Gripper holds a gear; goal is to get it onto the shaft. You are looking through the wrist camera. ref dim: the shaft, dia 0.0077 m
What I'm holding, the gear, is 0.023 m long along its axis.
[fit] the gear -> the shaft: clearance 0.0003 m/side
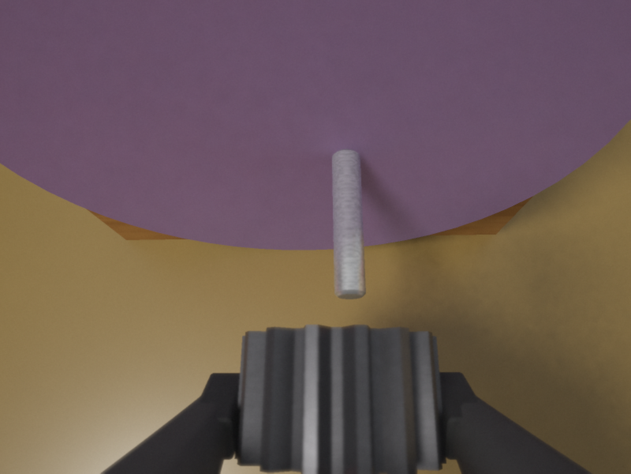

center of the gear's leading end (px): [338, 337]
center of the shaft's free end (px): [350, 296]
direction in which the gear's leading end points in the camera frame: [0.01, -0.94, 0.33]
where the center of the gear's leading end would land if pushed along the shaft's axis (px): [337, 283]
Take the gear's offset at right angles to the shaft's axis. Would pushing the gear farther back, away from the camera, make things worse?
No
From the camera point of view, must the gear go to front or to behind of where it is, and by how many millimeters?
To behind, 12.6 mm
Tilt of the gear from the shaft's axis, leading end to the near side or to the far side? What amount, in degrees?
near side, 1.3 deg
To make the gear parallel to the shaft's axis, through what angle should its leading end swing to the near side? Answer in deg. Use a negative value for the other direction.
-1.3
